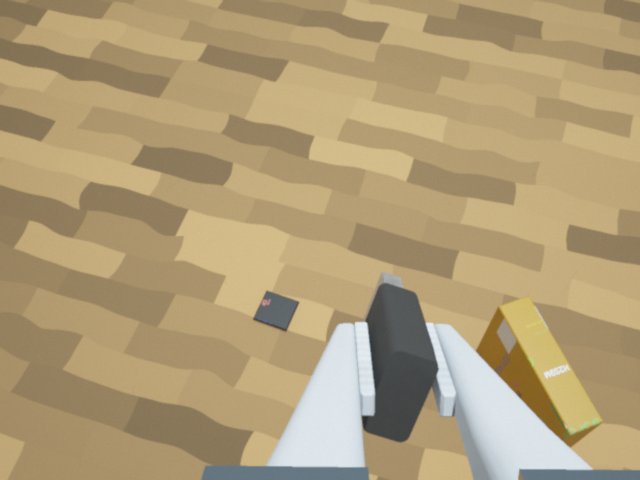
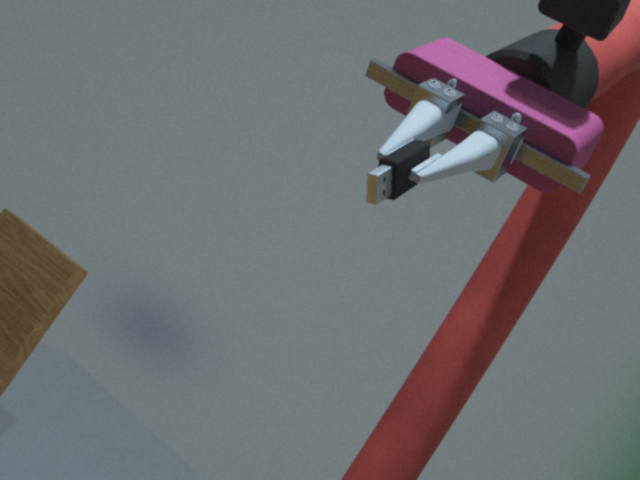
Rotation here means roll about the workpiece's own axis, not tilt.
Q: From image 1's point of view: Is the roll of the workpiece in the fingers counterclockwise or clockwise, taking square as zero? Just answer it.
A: clockwise
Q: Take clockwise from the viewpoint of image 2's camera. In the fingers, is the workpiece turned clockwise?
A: no
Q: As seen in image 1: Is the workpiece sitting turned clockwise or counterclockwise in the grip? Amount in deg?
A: clockwise, 19°
